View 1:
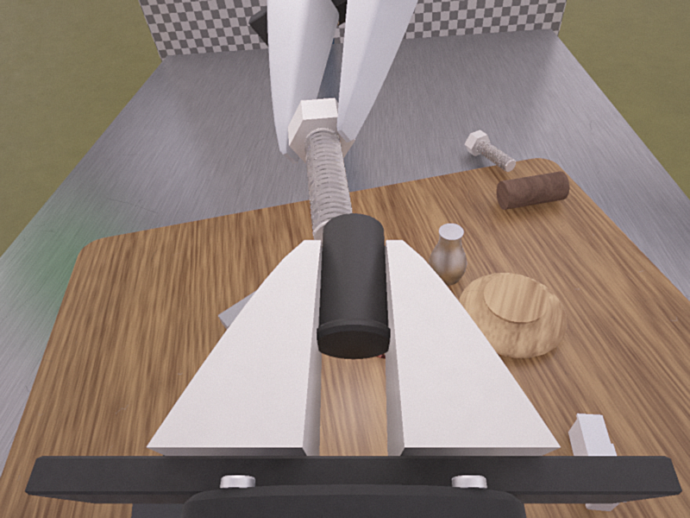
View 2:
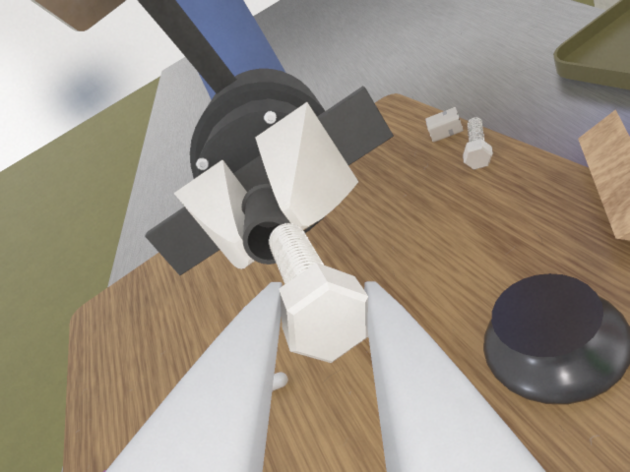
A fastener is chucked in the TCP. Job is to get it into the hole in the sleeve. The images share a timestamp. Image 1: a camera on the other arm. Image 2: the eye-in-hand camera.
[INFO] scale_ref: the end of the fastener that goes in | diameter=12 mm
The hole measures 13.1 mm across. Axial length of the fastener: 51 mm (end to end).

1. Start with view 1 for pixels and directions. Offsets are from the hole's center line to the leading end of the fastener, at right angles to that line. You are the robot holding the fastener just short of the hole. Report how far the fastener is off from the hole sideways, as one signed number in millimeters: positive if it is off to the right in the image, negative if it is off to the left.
-5 mm

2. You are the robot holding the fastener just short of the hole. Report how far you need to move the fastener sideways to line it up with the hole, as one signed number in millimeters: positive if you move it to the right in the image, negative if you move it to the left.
+5 mm

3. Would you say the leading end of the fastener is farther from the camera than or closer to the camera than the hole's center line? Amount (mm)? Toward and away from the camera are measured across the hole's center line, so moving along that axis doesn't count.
farther, 3 mm

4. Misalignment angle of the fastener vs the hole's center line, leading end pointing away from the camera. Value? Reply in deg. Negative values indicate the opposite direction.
-5

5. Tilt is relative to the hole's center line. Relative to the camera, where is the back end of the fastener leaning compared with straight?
Away from the camera

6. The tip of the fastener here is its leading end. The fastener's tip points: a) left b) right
b

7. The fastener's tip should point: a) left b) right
a
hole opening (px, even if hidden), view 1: (353, 232)
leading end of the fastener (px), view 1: (334, 235)
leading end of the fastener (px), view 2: (287, 240)
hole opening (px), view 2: (268, 241)
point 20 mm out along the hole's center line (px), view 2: (269, 269)
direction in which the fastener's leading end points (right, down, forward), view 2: [-0.24, -0.37, 0.90]
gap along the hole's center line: 1 mm
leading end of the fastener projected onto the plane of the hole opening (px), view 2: (287, 239)
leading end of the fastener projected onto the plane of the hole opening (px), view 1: (334, 238)

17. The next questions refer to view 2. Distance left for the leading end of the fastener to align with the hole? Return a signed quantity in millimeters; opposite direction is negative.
6
